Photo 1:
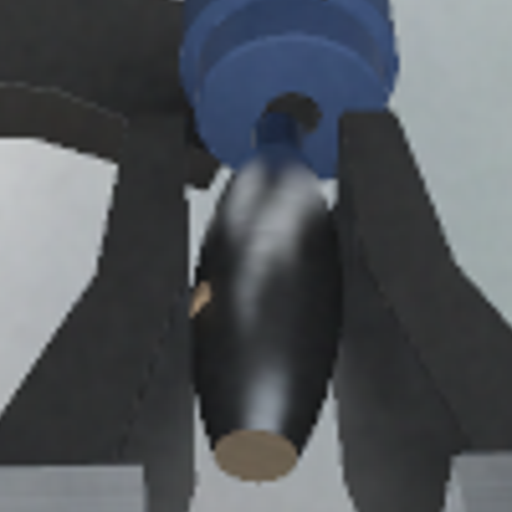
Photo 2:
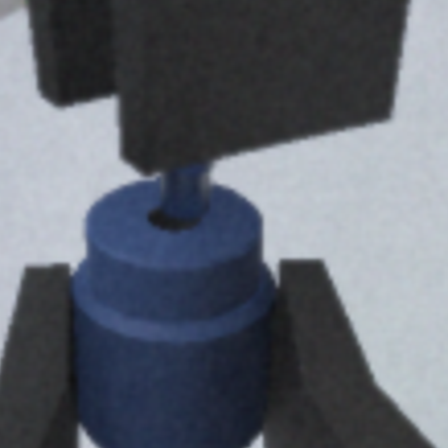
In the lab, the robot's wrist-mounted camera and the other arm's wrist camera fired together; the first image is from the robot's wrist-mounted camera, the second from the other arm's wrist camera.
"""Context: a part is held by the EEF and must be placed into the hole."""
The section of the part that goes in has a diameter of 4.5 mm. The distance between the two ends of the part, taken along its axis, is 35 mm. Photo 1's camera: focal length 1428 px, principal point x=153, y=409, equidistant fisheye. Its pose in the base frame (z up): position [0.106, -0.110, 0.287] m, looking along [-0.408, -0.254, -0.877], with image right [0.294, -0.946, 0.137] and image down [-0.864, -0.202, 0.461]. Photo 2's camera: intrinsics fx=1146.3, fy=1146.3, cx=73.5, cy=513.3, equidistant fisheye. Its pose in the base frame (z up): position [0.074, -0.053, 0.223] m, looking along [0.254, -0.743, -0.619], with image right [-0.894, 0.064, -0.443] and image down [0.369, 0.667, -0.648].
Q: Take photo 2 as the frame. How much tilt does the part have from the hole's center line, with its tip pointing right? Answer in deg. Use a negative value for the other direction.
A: -2
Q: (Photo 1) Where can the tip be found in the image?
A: x=279, y=131
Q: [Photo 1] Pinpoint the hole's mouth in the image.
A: x=291, y=116
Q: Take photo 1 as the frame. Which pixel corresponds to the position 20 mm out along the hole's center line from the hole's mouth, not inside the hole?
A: x=298, y=279
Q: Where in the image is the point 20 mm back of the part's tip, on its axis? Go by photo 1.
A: x=267, y=298
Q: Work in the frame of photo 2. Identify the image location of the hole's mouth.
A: x=174, y=217
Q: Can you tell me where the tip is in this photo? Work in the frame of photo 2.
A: x=184, y=206
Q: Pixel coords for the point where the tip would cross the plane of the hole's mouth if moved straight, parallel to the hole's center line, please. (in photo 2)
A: x=184, y=221
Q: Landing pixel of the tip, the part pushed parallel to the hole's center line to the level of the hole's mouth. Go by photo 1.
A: x=278, y=120
